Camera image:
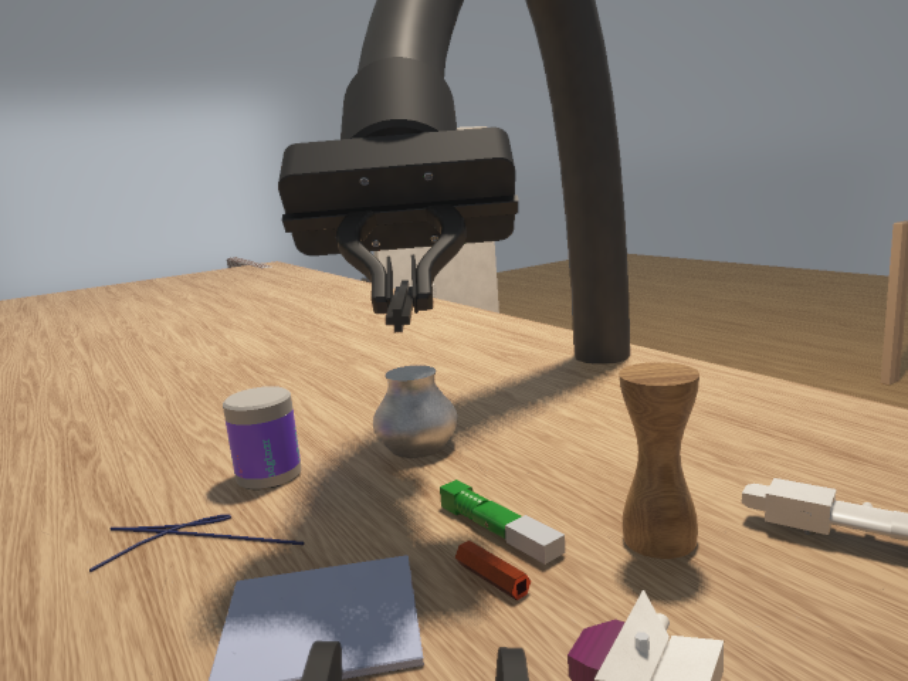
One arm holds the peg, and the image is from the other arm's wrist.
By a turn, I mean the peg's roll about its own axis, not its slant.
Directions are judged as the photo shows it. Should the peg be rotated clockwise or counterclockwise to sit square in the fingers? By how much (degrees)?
Counterclockwise, 2.5°

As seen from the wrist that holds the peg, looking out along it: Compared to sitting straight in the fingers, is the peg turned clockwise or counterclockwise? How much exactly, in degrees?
Counterclockwise, 2.5°

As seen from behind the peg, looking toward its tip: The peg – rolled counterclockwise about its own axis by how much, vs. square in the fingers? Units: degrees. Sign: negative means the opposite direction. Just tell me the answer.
+2.5
